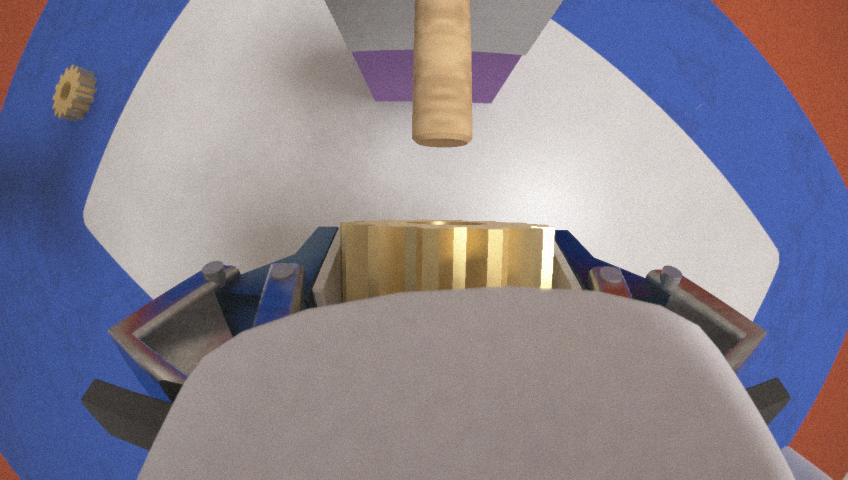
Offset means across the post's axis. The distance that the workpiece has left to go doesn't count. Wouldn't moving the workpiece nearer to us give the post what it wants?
No
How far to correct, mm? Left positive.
1.3 mm
